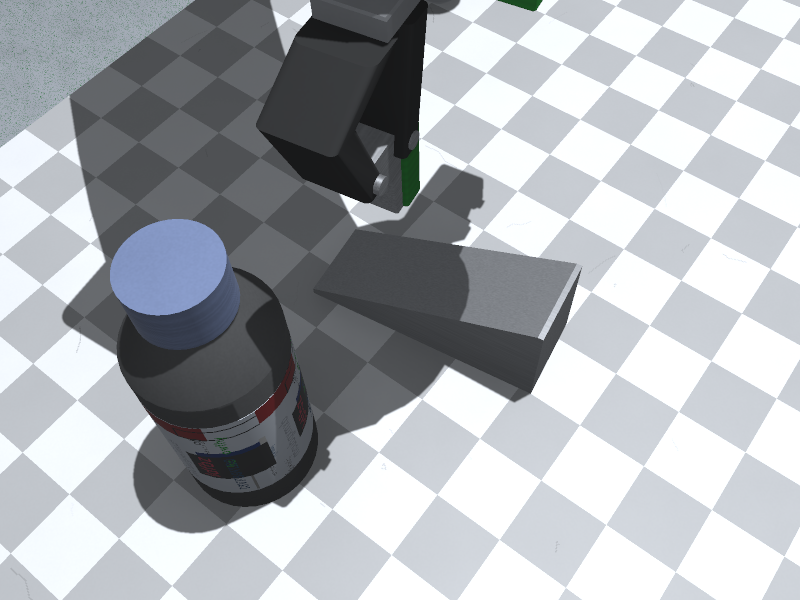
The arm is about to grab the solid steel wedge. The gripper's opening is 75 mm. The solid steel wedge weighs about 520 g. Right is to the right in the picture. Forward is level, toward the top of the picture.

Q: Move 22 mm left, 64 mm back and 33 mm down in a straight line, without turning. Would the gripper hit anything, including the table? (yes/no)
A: no
